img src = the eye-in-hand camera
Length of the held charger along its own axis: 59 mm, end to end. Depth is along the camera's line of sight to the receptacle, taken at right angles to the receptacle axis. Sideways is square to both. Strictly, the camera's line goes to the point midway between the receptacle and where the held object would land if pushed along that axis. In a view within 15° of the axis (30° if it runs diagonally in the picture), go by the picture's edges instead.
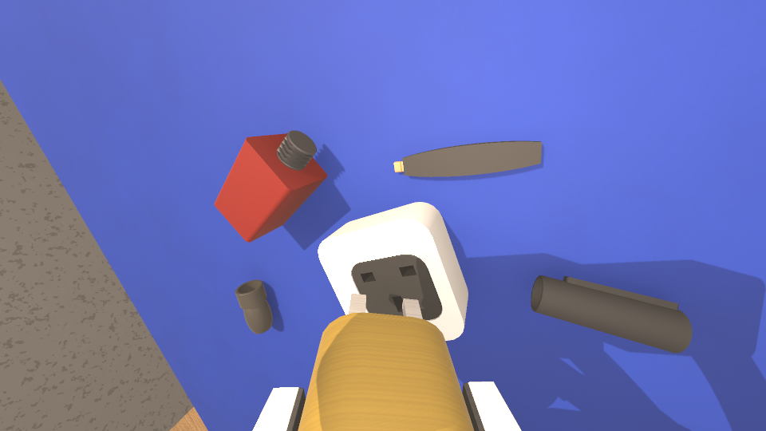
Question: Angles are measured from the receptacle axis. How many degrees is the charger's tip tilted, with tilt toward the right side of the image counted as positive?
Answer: -21°
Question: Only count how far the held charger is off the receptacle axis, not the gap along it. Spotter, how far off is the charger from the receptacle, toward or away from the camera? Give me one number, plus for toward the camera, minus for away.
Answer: -2.8 mm
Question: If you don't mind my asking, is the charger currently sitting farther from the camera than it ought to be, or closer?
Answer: farther
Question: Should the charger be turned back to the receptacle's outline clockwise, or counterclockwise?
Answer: counterclockwise
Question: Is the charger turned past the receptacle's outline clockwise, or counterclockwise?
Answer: clockwise
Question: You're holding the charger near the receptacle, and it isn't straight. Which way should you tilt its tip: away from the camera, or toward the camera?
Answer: toward
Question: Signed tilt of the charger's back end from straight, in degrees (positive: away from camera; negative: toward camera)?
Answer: -10°
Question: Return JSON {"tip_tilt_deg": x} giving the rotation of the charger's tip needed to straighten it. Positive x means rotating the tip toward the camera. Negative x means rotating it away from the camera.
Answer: {"tip_tilt_deg": 10}
